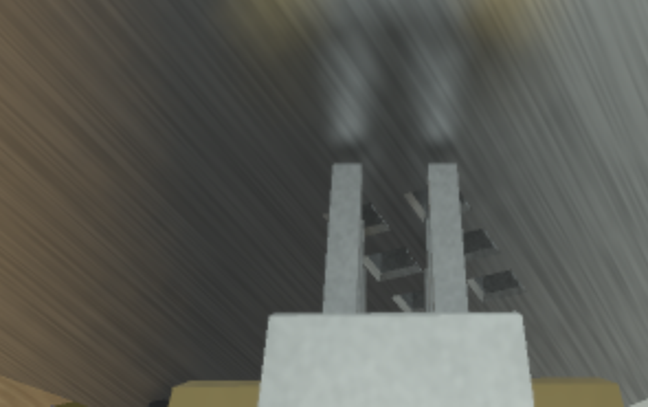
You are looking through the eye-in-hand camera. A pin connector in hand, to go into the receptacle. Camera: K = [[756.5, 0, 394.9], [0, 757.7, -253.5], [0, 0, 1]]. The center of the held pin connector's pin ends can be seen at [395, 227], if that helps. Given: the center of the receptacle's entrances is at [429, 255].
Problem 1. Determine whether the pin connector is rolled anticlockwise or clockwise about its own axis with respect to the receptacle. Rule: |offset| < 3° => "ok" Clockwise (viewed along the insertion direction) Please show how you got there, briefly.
Across its tip, its midline runs from [337, 227] to [452, 226]
Matched to the receptacle, that would run from [342, 240] to [449, 213]
So it's rolled about 23° clockwise
=> clockwise
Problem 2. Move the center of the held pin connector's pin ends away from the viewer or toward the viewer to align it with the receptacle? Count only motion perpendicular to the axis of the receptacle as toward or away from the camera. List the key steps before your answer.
Tip at [395, 227], receptacle at [429, 255]
Gap along the axis ≈ 1.2 mm
Pushed straight in, it lands at [395, 212]
Its miss has a component of 43.6 px toward the viewer
Scale that way ≈ 5.9 px/mm
Offset = 43.6 / 5.9 = 7.4 mm
=> away
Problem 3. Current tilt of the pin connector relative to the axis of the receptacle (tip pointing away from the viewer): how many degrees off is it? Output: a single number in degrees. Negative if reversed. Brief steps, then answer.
Tip at [395, 227]
10 mm back along its center line: [395, 359]
If it were straight, that would be at [396, 360]
The difference has a component of 1.0 px toward the viewer
At about 6.02 px/mm, that's 1.0 / 6.02 = 0.2 mm
Its tail end leans asin(0.2 / 10) = 1° that way, so its tip points away from the viewer
=> 1
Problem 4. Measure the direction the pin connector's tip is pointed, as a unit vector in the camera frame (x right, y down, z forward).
[-0.01, -0.48, 0.88]
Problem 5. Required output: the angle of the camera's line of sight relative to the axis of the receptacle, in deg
63°
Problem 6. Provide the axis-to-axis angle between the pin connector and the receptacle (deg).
1°
